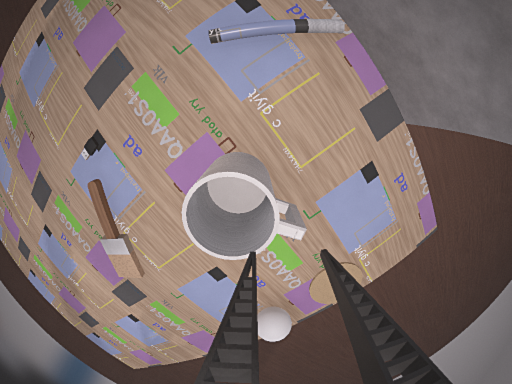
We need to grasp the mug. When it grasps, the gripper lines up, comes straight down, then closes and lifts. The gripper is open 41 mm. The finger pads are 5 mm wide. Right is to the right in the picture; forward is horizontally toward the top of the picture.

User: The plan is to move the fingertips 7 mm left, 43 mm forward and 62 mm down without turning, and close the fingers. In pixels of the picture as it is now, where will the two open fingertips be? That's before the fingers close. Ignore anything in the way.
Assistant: (246, 163) and (297, 164)

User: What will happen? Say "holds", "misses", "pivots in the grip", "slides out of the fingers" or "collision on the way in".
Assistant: collision on the way in

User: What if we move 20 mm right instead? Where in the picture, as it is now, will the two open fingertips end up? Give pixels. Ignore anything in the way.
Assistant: (287, 253) and (348, 250)

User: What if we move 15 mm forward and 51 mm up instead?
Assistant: (257, 299) and (355, 291)

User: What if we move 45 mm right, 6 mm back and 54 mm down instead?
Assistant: (307, 221) and (349, 220)

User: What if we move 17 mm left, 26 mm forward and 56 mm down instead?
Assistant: (233, 186) and (284, 186)
